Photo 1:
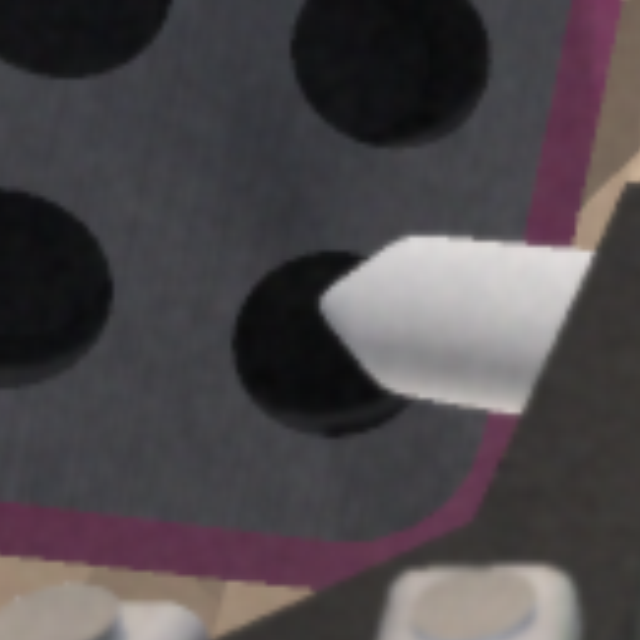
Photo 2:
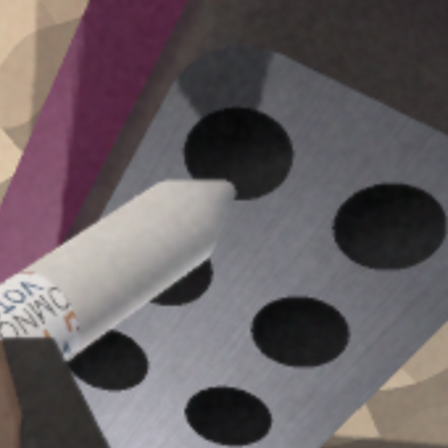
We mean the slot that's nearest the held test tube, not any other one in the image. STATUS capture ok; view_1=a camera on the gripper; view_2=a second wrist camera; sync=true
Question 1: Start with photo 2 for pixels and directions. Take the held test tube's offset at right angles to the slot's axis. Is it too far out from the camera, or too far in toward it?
Too far out from the camera, 3.5 mm.

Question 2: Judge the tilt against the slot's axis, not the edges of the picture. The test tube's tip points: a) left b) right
b

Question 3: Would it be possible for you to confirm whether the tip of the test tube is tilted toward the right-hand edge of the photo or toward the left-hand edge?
It is tilted toward the right-hand edge.

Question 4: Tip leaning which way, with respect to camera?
Away from the camera.

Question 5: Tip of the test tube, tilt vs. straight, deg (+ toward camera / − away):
-2°
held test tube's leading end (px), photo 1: [338, 305]
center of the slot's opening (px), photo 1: [334, 344]
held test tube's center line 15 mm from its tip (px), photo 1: [459, 321]
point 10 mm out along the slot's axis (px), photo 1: [349, 360]
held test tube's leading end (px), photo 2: [226, 190]
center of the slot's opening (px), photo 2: [237, 155]
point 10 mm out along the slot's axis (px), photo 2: [225, 199]
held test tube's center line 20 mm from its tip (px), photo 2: [134, 254]
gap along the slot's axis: 3.5 mm
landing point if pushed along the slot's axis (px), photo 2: [230, 176]
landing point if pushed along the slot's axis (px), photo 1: [333, 300]
